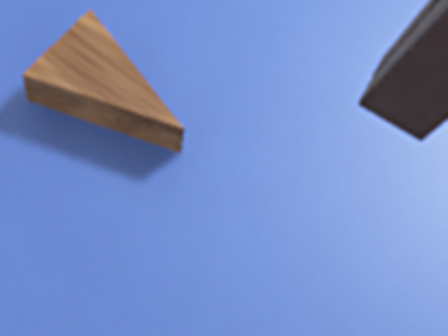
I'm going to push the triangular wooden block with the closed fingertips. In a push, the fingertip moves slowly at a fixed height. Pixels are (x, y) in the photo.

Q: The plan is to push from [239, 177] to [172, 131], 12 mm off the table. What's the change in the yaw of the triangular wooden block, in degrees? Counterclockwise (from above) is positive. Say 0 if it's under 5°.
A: 0
